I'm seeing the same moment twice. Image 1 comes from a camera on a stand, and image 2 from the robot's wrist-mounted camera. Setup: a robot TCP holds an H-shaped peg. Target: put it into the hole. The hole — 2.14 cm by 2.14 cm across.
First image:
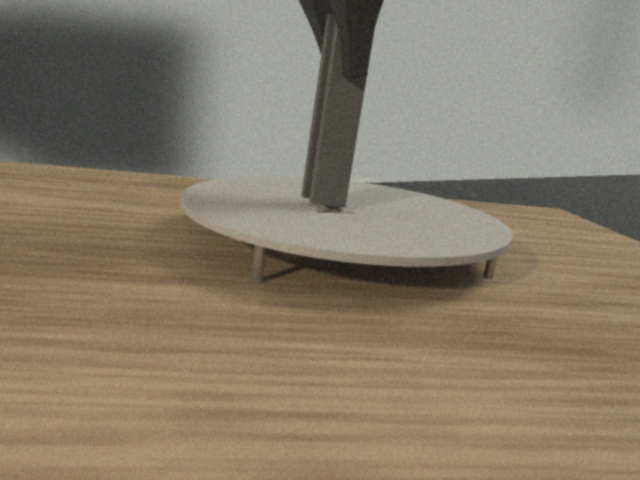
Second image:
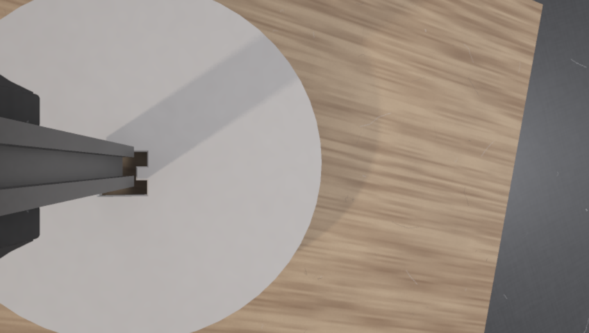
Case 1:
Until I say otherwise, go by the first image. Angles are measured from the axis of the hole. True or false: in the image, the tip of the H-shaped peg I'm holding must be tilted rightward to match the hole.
True

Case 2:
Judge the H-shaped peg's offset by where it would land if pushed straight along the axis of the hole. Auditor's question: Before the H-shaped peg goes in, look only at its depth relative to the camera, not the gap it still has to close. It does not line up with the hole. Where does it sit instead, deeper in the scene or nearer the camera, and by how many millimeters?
Deeper in the scene, 1.7 mm

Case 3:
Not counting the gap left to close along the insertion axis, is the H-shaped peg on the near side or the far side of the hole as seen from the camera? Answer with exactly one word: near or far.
far

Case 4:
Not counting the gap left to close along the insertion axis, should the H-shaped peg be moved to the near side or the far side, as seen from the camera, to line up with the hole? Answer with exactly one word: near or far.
near

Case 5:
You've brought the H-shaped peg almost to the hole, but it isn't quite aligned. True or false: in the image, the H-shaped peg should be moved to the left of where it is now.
False
